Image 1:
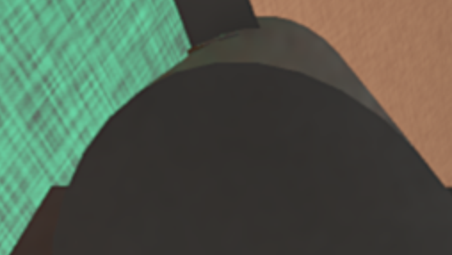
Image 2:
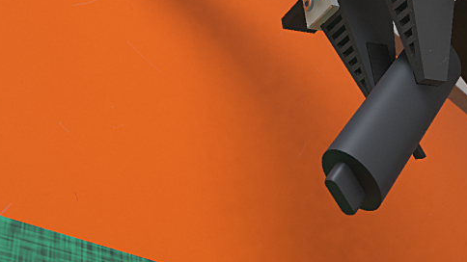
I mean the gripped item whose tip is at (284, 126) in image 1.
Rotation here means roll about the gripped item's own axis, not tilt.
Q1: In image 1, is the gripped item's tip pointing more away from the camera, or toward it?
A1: away
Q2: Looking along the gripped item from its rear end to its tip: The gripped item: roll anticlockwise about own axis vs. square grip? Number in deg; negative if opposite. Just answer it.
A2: 20
